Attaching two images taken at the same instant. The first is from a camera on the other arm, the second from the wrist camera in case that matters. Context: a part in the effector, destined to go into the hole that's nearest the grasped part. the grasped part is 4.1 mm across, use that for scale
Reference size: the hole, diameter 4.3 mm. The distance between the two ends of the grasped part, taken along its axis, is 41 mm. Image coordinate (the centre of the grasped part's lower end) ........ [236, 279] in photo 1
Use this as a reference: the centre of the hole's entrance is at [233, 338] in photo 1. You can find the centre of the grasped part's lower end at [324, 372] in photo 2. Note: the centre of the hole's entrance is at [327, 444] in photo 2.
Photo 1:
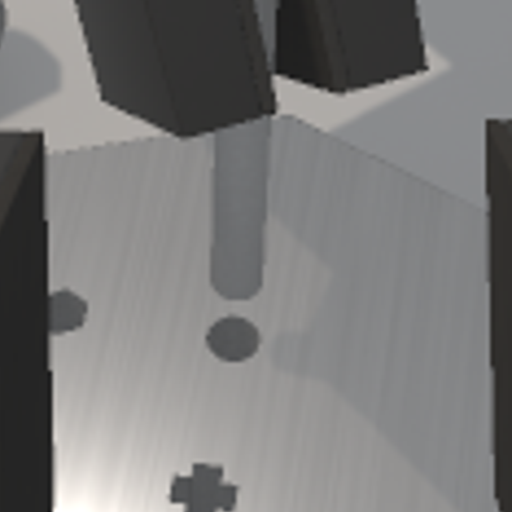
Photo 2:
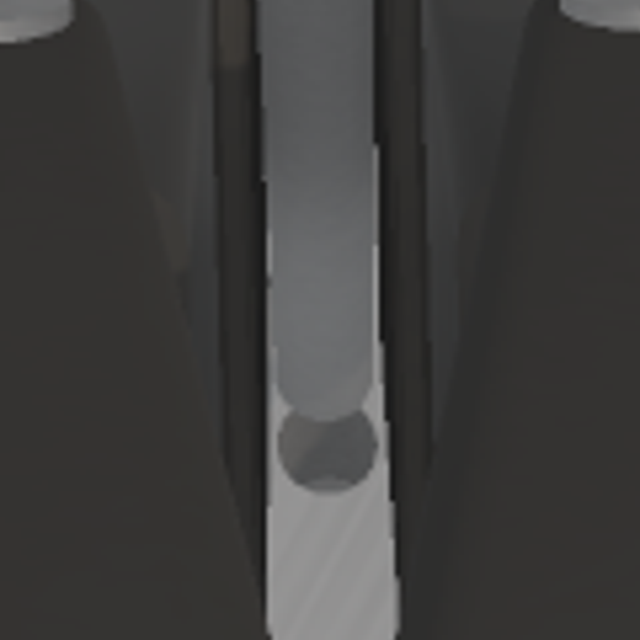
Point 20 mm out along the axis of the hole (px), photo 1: [240, 177]
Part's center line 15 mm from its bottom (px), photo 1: [241, 153]
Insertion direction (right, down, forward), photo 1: [-0.01, 0.76, 0.65]
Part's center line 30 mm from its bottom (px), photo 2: [316, 39]
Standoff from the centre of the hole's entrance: 7.7 mm
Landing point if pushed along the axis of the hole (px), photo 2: [326, 443]
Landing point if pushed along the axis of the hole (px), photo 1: [233, 339]

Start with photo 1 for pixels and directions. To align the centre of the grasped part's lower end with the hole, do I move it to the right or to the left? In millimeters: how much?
Left, 0.1 mm

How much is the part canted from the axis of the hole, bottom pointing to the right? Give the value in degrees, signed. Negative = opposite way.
0.1
